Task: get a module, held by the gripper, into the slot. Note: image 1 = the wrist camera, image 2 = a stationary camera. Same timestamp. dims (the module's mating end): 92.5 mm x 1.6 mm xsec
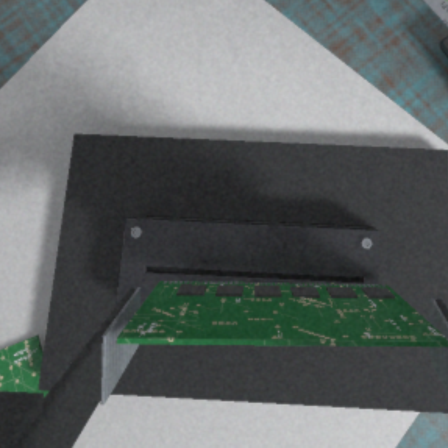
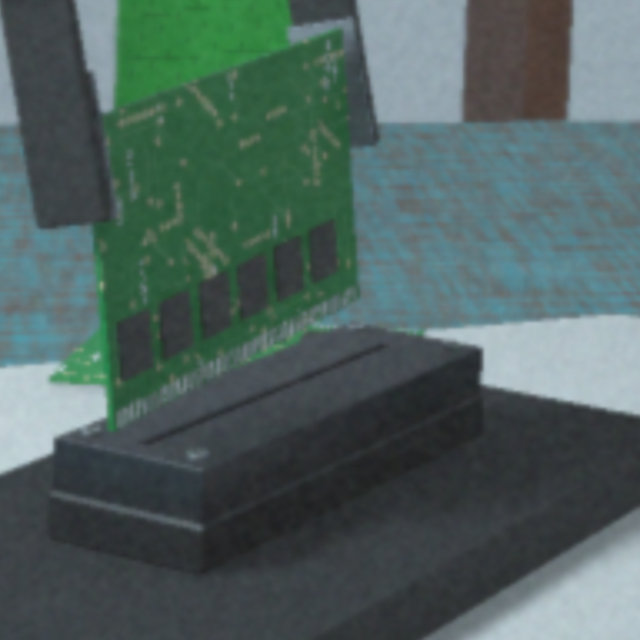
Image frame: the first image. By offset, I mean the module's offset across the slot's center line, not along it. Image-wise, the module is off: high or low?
Low
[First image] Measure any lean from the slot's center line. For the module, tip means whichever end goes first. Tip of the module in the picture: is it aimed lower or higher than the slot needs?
higher
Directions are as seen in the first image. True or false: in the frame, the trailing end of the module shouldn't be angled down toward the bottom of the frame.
True
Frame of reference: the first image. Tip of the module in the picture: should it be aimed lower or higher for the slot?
lower
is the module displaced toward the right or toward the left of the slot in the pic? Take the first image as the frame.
toward the right
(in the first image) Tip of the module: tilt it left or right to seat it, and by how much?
Right by 4.8°
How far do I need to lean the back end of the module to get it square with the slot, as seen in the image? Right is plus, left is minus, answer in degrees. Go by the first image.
-4.8°
